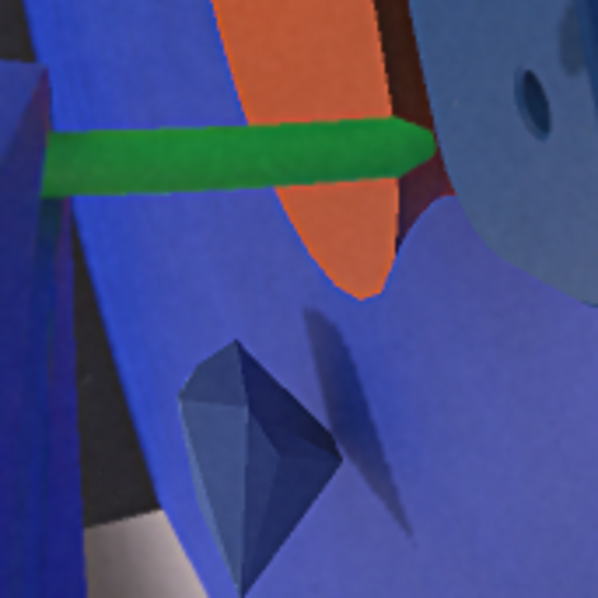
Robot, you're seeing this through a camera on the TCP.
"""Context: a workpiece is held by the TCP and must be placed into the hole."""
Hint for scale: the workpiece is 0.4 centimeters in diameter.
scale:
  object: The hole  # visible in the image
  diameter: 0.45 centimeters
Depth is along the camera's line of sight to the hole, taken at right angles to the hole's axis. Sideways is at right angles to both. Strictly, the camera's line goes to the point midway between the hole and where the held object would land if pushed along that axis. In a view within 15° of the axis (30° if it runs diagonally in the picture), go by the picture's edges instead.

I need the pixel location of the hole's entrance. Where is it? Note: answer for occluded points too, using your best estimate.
(531, 103)
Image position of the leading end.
(429, 143)
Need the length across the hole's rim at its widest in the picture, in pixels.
66
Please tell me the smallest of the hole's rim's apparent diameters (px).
25
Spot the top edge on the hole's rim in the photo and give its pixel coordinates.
(522, 71)
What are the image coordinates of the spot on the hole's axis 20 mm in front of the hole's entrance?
(241, 182)
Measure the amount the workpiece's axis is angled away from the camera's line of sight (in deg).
70
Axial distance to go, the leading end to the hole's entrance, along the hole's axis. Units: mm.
7.5 mm
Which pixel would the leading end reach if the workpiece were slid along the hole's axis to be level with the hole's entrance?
(533, 113)
